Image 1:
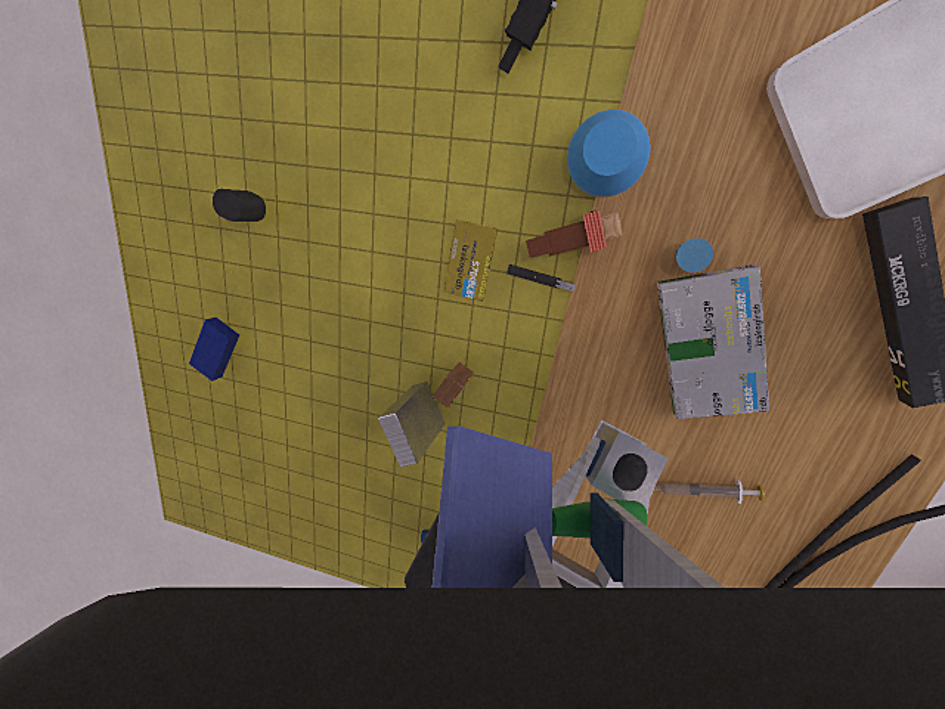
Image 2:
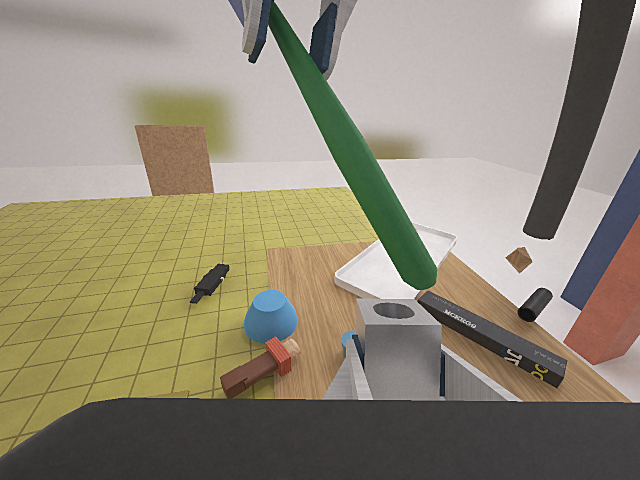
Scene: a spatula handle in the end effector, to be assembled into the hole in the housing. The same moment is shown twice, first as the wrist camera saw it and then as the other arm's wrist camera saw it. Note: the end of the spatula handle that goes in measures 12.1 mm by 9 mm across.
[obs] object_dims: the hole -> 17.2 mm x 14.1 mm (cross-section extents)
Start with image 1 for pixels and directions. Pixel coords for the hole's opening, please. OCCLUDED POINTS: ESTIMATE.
(630, 472)
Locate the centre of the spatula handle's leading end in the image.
(637, 516)
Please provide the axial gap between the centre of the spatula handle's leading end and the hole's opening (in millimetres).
12.7
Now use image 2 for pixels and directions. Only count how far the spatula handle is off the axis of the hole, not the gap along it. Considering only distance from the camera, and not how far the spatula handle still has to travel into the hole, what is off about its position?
It is too close to the camera
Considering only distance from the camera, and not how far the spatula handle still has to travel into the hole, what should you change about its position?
Move it farther from the camera
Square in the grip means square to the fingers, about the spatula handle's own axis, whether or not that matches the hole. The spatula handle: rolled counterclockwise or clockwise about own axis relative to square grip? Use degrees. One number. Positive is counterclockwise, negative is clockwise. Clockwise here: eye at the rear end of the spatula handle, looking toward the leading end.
-4
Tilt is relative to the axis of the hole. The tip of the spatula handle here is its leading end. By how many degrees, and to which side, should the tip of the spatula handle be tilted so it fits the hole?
29° to the left
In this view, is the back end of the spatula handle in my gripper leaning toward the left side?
Yes
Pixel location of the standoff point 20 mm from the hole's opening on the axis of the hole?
(394, 255)
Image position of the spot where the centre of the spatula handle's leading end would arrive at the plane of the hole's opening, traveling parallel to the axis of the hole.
(424, 325)
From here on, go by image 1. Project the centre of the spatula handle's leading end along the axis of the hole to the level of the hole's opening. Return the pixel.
(629, 507)
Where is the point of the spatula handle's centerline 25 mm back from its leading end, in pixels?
(623, 517)
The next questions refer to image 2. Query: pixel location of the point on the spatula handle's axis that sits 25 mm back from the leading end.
(386, 215)
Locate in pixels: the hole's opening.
(393, 310)
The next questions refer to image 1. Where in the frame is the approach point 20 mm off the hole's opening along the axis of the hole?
(643, 483)
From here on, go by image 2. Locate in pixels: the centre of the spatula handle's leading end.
(425, 285)
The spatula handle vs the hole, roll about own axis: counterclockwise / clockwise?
counterclockwise
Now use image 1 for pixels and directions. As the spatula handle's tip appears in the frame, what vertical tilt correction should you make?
Tip tilted up
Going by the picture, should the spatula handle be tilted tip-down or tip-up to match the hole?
tip-up
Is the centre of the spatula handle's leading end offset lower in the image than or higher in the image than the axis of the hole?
lower
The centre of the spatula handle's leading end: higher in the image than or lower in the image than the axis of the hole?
lower
